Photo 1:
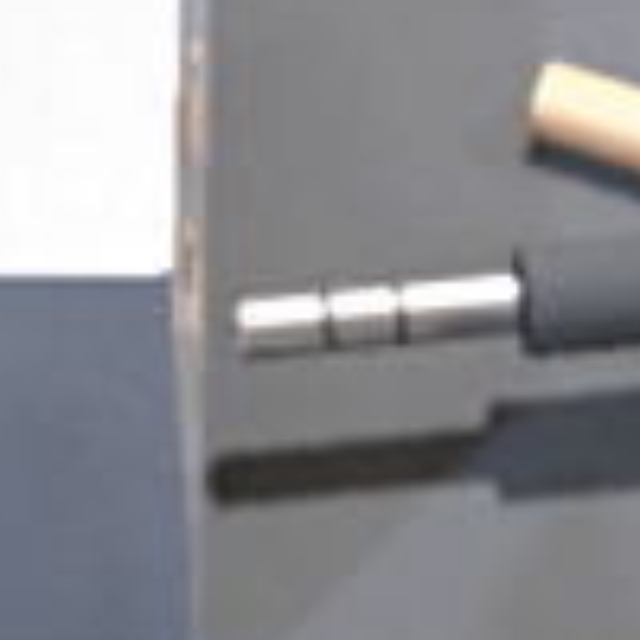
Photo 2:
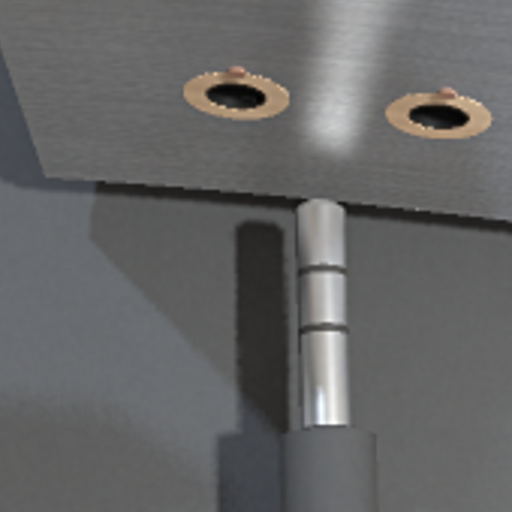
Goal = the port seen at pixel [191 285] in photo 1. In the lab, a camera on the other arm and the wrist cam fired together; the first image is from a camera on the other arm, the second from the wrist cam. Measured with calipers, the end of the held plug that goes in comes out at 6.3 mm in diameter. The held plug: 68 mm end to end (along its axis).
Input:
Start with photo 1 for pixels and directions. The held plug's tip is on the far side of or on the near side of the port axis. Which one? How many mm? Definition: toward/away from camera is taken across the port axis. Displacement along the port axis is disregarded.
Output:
24.3 mm to the far side

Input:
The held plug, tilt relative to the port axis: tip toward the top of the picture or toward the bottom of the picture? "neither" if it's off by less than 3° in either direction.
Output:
down

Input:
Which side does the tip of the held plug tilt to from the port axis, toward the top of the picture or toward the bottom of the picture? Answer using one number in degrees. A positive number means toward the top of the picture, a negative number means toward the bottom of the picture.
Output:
-5.1

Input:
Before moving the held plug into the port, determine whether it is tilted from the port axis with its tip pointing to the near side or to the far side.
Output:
near side

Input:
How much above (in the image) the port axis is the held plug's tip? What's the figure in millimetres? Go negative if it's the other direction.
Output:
-4.6

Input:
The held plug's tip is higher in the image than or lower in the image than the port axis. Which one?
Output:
lower
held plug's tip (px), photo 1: (235, 331)
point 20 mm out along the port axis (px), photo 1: (400, 282)
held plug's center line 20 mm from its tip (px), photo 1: (426, 312)
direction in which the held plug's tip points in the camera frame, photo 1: [-0.99, 0.10, -0.03]
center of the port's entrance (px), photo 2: (236, 96)
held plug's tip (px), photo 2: (319, 205)
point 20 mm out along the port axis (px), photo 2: (219, 262)
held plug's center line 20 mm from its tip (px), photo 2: (324, 357)
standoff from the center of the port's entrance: 3.6 mm
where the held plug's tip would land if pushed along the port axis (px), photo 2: (321, 179)
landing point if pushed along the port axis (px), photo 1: (200, 331)
